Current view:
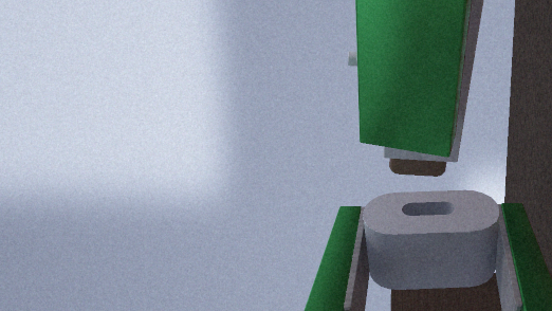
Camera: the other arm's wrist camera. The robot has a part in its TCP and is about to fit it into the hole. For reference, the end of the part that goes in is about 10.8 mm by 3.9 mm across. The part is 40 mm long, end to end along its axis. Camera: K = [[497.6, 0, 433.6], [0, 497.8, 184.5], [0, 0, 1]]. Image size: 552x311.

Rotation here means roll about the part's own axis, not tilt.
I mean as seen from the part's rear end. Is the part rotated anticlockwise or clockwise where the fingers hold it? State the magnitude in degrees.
anticlockwise, 13.0°
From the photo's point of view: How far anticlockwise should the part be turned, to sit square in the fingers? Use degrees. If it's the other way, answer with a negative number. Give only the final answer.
-13.0
